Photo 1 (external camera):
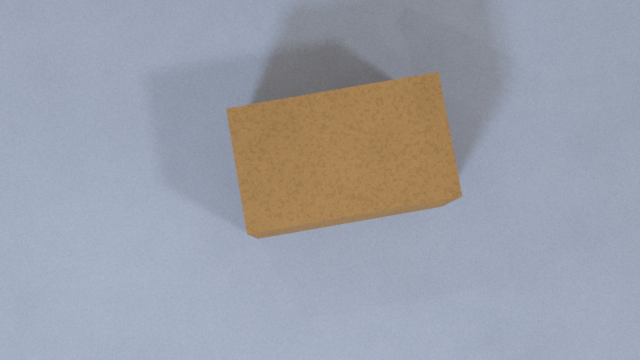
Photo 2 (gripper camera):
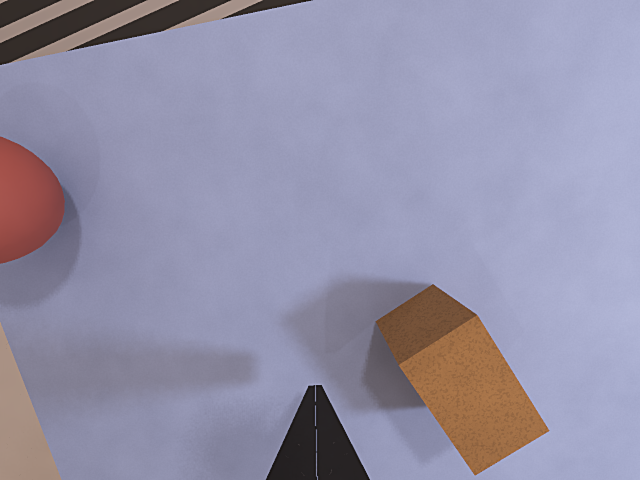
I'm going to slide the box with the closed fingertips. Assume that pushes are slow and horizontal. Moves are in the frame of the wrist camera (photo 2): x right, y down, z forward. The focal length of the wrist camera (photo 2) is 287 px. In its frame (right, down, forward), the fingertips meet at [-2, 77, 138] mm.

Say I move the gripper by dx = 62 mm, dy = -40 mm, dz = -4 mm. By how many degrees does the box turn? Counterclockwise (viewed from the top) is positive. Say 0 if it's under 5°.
-45
